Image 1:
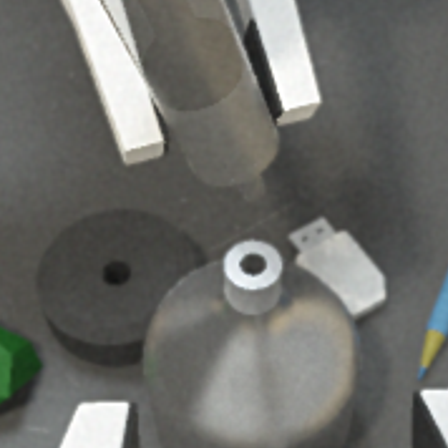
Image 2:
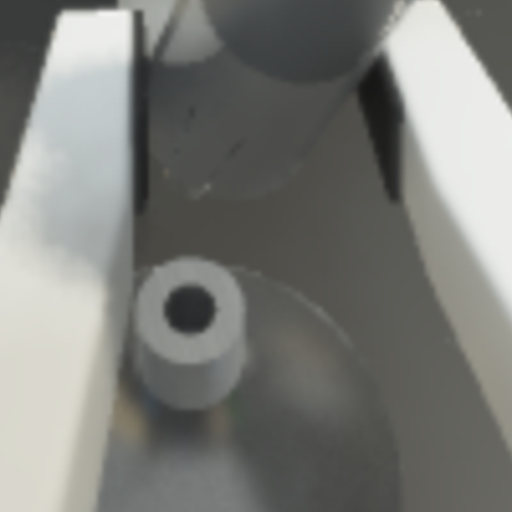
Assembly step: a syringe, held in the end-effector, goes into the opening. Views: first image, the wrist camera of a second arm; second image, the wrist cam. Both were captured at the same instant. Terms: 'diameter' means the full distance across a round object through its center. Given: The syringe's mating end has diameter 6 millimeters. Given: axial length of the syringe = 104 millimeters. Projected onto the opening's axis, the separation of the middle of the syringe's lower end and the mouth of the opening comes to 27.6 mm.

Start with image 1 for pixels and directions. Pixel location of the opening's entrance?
(253, 264)
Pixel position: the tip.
(253, 191)
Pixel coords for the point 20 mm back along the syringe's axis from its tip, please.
(223, 127)
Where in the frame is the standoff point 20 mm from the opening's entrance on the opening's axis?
(253, 213)
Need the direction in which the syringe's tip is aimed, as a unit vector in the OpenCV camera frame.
[0.29, 0.57, 0.77]
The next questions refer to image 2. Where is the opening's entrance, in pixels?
(190, 309)
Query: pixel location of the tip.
(188, 176)
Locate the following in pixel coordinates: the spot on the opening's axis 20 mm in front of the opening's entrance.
(188, 216)
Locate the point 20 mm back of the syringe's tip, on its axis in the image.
(243, 80)
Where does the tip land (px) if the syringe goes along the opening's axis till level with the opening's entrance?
(190, 308)
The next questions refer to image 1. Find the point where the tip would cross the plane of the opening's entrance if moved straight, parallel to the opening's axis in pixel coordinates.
(253, 265)
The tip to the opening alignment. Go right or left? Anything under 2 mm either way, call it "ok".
ok
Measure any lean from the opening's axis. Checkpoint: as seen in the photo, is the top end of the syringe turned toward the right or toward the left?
left
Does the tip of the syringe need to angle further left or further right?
Further left
